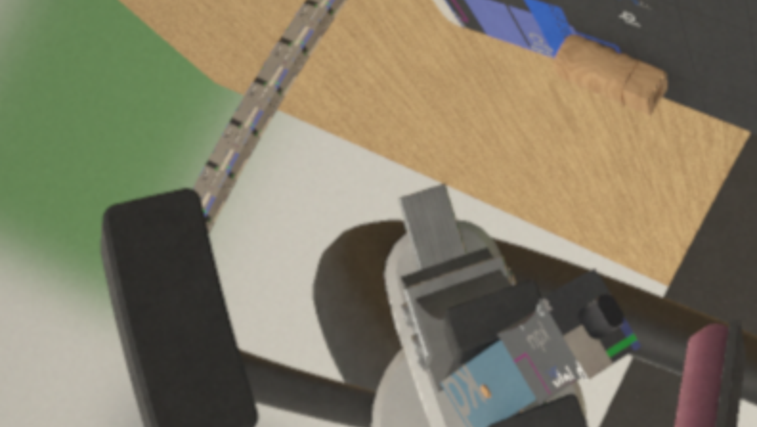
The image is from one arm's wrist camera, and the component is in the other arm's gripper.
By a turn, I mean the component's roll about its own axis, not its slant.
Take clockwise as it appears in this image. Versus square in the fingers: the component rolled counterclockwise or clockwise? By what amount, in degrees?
counterclockwise, 12 degrees
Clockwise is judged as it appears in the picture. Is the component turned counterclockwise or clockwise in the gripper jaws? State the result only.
counterclockwise
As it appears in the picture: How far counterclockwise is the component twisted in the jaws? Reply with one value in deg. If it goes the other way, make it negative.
12
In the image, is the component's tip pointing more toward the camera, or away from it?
toward
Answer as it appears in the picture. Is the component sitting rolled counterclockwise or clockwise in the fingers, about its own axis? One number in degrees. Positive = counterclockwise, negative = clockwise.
12
